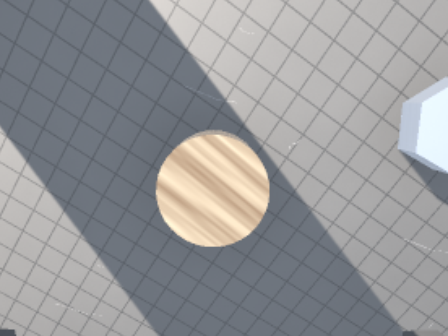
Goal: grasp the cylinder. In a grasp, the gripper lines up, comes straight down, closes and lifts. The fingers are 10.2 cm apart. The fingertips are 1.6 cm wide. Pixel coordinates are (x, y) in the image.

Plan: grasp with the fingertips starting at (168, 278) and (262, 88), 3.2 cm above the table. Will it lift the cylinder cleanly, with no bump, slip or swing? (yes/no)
yes
